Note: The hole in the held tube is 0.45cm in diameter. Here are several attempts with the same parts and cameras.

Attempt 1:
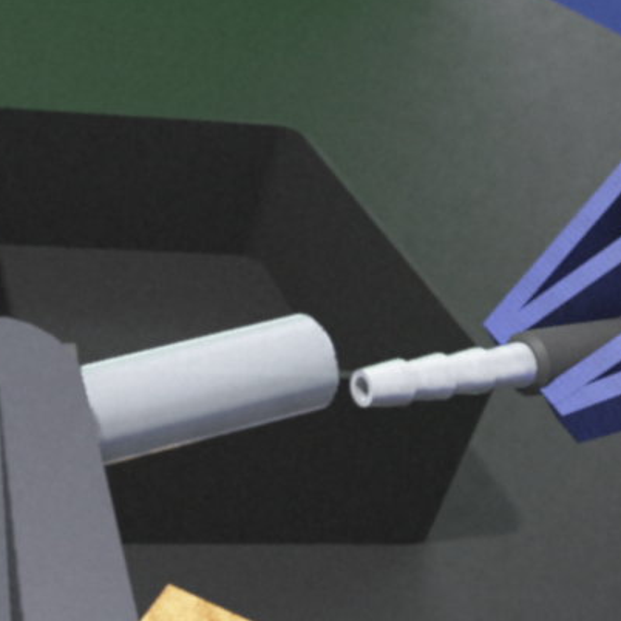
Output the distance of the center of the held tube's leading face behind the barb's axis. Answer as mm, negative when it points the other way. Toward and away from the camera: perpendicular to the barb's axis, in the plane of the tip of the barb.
1.6
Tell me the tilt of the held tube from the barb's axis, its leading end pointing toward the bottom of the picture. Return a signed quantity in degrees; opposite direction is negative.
-5.5
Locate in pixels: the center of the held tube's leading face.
(312, 360)
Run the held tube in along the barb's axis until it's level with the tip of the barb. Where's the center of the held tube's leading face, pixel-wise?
(345, 356)

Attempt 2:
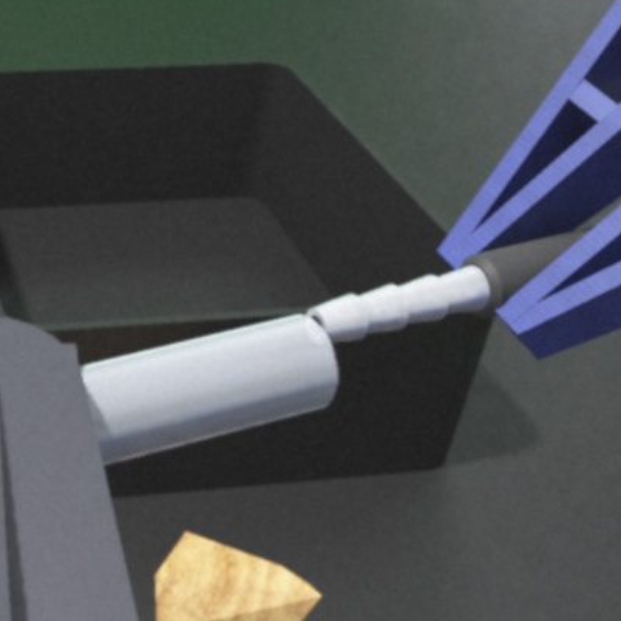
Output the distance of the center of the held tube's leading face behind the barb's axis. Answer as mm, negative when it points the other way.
-0.2
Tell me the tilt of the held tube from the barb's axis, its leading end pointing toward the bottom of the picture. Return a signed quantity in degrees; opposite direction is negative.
0.0
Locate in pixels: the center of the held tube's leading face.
(312, 360)
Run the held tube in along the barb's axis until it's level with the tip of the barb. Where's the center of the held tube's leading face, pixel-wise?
(325, 357)

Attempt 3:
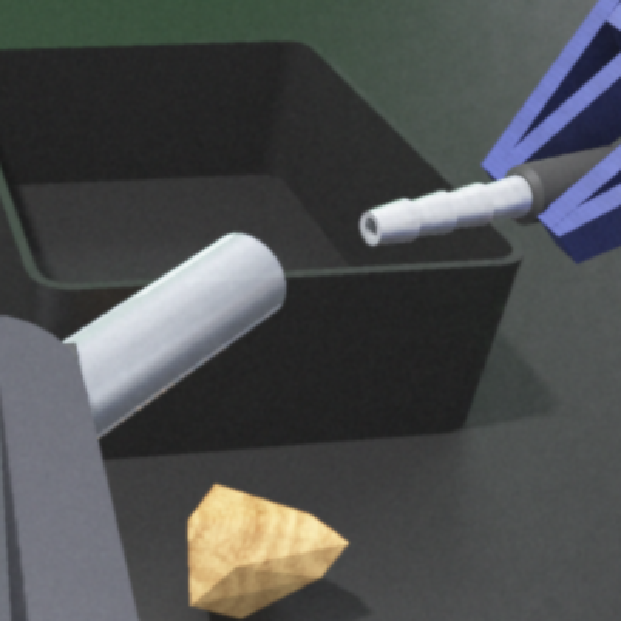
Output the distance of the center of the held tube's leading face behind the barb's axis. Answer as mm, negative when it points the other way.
1.9
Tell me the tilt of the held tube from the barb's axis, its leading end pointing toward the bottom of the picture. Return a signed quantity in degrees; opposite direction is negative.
-16.5
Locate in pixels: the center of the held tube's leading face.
(251, 273)
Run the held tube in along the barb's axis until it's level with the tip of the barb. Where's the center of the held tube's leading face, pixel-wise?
(363, 248)

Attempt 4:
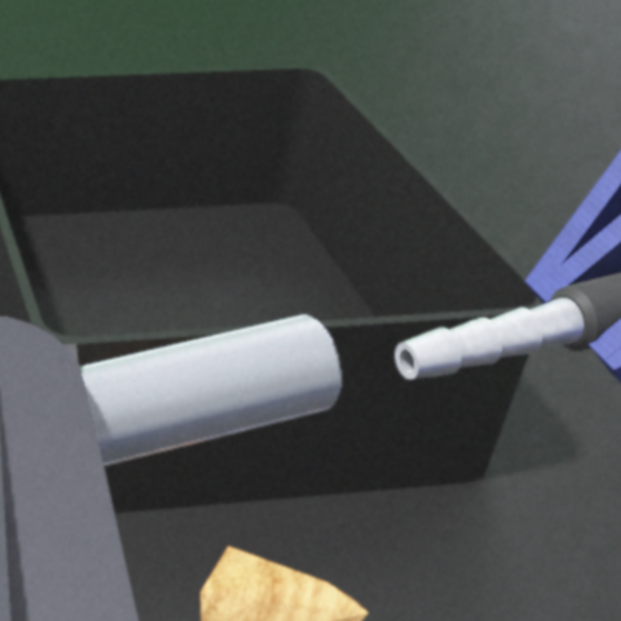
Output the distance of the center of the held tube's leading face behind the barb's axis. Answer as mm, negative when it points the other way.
2.0
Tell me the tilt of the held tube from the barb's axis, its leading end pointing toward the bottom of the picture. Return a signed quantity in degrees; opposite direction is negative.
0.3
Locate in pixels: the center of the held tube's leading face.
(316, 362)
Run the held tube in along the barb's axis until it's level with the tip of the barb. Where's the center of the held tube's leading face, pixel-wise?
(388, 344)

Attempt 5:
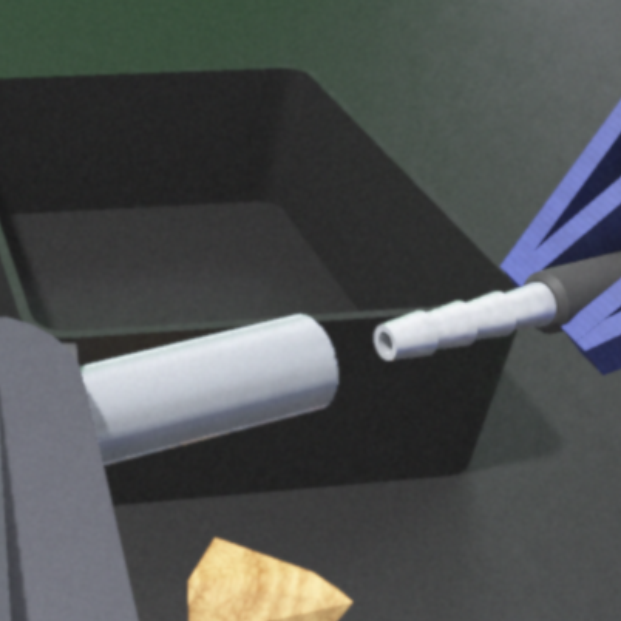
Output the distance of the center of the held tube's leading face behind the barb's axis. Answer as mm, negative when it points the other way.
0.0
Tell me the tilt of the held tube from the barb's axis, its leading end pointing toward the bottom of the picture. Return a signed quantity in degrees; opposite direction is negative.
0.0
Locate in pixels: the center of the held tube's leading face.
(312, 360)
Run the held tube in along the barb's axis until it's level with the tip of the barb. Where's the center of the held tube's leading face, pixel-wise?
(385, 342)

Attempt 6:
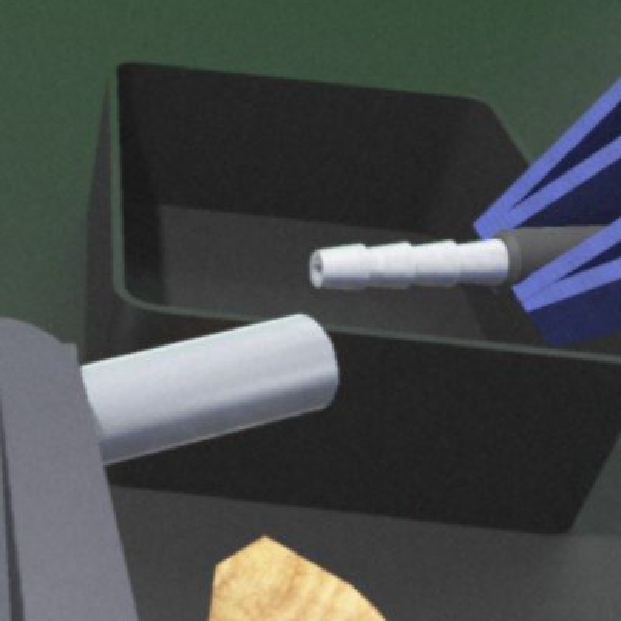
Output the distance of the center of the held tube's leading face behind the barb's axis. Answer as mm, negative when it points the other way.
-1.0
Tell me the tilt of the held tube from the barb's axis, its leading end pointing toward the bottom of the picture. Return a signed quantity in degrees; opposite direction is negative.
-10.1
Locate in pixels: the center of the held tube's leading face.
(312, 360)
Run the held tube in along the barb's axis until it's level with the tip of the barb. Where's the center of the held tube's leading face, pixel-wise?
(324, 360)

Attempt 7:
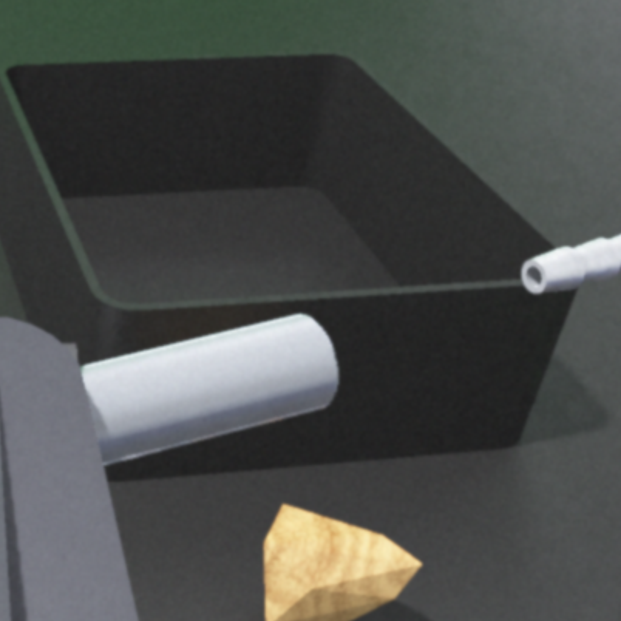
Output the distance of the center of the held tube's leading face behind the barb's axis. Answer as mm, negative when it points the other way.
-2.4
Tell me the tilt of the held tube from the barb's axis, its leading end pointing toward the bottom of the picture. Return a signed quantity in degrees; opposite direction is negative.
0.0
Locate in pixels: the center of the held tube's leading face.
(312, 360)
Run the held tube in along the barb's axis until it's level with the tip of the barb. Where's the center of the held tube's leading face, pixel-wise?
(559, 299)

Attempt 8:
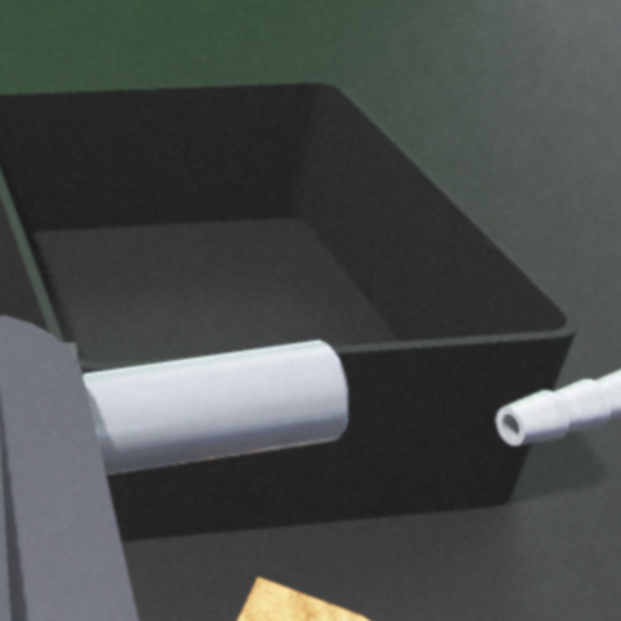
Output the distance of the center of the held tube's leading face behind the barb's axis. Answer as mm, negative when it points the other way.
4.8
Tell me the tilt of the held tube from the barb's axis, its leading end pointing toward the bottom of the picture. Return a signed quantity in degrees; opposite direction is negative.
6.1
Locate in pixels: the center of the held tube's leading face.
(328, 390)
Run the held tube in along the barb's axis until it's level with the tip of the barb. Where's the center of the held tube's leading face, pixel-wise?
(450, 358)
